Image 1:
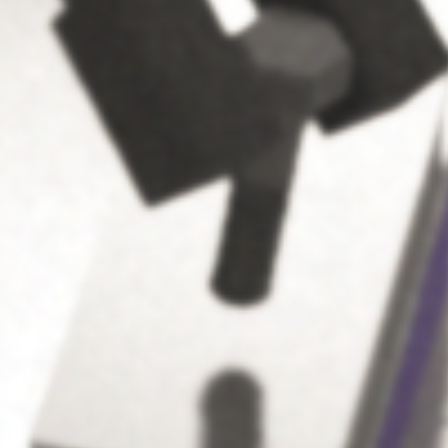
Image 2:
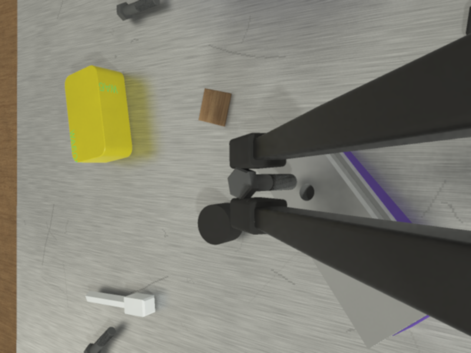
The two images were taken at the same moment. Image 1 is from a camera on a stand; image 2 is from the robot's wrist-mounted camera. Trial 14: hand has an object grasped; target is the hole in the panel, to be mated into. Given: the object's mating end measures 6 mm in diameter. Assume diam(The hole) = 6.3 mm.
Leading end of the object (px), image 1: [239, 288]
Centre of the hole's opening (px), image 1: [240, 285]
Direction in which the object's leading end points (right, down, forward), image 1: [-0.06, 0.80, 0.60]
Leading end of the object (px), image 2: [290, 181]
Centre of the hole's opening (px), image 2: [306, 192]
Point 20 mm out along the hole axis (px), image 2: [276, 187]
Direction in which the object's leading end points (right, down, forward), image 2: [0.67, 0.00, 0.74]
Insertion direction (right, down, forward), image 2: [0.64, 0.12, 0.76]
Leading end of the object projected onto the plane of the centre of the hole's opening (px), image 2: [297, 183]
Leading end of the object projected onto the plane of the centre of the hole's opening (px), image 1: [237, 327]
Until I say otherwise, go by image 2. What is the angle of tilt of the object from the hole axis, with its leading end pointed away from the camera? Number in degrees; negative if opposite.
-1
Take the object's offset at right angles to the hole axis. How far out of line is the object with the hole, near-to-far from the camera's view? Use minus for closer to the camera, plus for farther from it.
+4.5 mm
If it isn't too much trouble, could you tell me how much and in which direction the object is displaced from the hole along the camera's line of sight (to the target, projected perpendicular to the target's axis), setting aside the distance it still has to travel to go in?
4.5 mm away from the camera
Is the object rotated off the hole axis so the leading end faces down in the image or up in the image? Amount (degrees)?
Up, 7°
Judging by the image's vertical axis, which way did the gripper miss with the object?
Up
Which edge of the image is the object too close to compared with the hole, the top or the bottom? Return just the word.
top
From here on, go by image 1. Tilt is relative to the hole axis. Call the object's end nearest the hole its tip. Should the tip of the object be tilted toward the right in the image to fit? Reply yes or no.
yes
